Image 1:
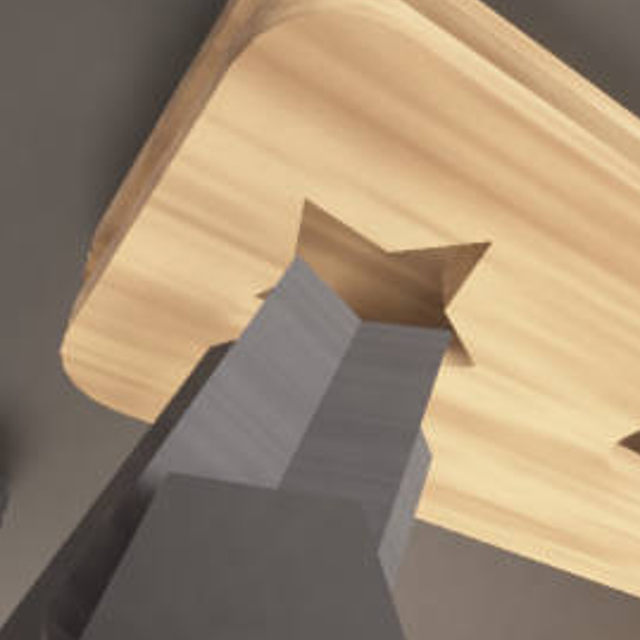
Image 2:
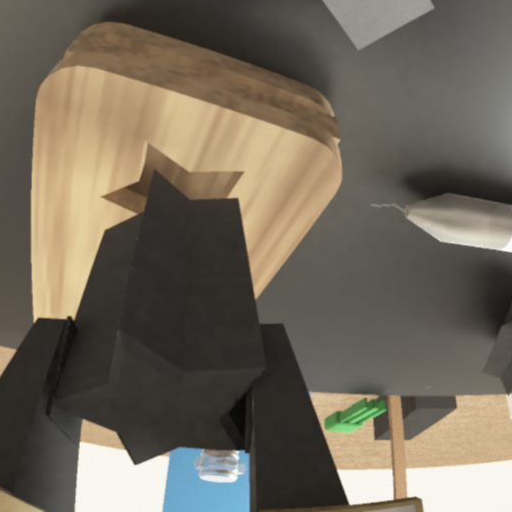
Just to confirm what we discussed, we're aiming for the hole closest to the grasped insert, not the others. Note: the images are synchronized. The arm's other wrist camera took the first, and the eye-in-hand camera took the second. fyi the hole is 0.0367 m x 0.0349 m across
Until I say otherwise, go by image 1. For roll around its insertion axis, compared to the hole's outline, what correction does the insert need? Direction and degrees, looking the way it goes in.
Counterclockwise 3°
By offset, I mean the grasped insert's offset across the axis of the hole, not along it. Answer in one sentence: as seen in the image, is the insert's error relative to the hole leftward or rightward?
Its error is leftward.
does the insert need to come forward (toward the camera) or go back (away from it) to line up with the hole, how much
back, 3.0 mm
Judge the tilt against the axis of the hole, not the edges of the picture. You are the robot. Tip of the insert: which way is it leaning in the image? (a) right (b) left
a
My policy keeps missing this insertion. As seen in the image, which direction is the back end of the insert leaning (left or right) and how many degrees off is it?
Left, 17 degrees
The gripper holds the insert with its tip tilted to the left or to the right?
The tip is tilted to the right.
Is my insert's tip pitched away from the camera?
Yes.
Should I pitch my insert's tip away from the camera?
No.
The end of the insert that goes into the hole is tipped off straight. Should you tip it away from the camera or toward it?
toward
